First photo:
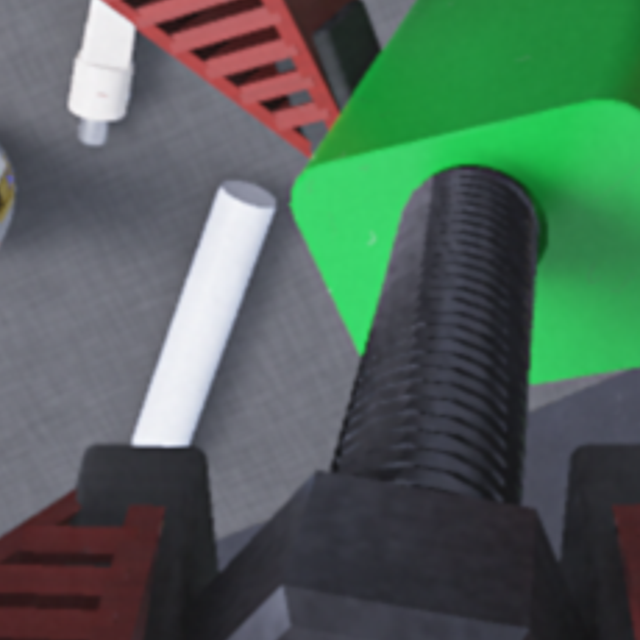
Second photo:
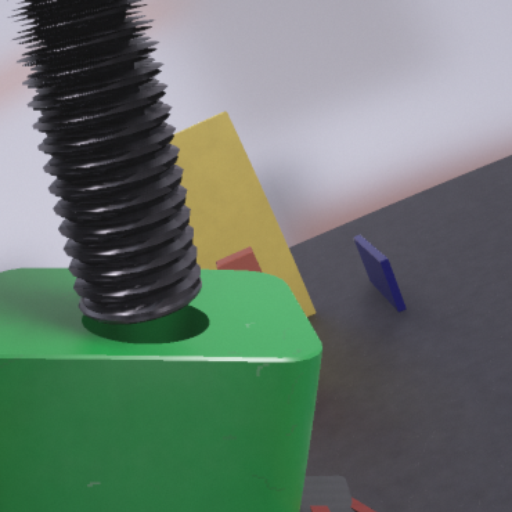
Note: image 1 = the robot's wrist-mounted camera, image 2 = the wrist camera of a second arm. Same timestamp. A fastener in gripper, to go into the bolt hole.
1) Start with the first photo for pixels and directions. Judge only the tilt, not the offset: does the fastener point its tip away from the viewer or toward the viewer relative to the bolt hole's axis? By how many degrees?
away, 12 degrees

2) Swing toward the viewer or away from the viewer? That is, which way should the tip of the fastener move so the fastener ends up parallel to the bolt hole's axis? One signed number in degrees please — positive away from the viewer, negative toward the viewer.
-12

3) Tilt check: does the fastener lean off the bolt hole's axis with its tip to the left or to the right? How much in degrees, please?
left, 6 degrees

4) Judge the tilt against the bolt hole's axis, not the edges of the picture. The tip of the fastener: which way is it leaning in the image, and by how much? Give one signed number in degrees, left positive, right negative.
6°

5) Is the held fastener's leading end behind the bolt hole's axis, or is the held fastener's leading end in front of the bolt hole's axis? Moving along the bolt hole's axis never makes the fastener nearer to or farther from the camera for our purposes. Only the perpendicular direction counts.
in front
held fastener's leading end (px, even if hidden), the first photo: [469, 229]
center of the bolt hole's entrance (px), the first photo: [478, 226]
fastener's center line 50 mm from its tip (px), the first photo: [429, 465]
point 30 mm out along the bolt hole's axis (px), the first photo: [409, 384]
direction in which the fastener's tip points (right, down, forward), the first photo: [0.09, -0.41, 0.91]
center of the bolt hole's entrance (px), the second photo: [145, 319]
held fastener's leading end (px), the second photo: [141, 296]
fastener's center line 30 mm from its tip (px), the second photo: [89, 57]
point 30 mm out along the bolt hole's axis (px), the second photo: [150, 82]
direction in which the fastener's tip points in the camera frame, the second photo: [0.19, 0.83, 0.53]
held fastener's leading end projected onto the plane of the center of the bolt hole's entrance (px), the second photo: [141, 324]
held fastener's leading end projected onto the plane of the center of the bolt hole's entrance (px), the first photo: [477, 212]

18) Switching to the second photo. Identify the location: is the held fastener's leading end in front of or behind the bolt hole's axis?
in front
